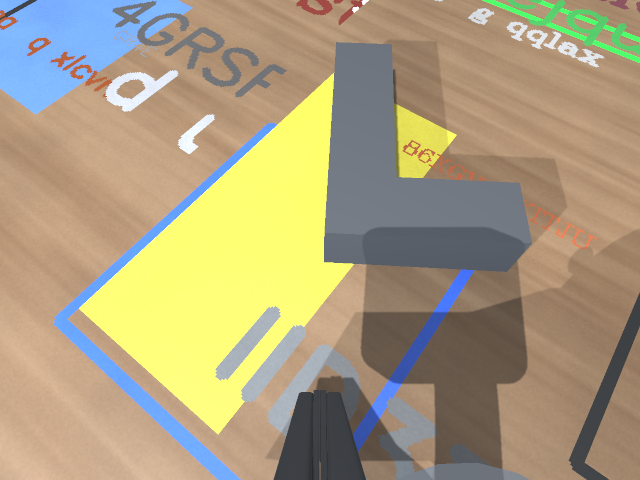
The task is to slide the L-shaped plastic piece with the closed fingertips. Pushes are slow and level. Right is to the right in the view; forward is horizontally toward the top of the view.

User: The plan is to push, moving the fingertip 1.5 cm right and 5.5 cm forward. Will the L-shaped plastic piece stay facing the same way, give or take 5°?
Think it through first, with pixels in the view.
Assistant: The push goes from (319, 412) to (371, 212).
In the view, it goes mostly up.
The center of mass is at (386, 167). Projected to the push's height, it's at (388, 161).
The push's line passes through the center of mass.
Pushing up, through the center of mass, slides it with almost no turn.
Answer: Yes

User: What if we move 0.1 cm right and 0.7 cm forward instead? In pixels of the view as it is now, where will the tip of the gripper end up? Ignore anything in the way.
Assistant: (322, 382)

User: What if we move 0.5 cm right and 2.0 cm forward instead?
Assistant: (339, 327)

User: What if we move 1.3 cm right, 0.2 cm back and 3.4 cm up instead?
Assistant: (400, 397)
